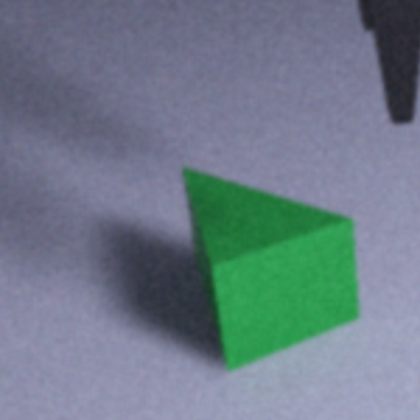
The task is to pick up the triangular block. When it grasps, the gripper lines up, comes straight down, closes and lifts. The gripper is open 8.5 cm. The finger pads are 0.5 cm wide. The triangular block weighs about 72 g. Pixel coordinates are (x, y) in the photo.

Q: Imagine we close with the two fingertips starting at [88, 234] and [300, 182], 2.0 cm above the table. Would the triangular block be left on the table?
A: No
